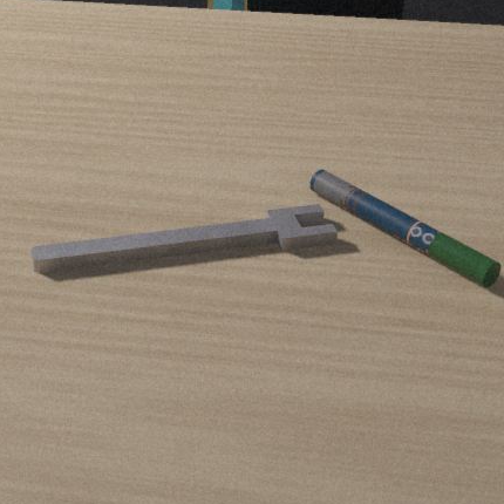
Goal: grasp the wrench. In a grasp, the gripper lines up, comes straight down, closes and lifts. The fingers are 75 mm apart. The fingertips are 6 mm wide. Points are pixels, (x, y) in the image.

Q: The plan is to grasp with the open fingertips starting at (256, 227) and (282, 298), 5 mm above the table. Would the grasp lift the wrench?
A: No.
